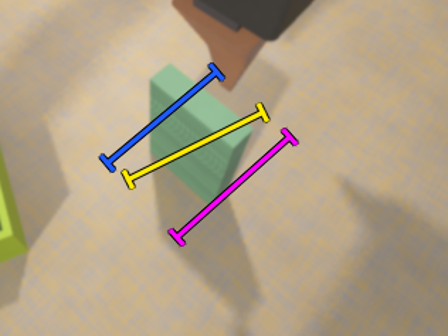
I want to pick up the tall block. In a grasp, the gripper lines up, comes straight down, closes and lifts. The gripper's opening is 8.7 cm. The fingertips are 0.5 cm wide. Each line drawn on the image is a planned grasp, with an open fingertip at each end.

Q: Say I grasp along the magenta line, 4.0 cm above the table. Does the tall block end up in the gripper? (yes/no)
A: yes
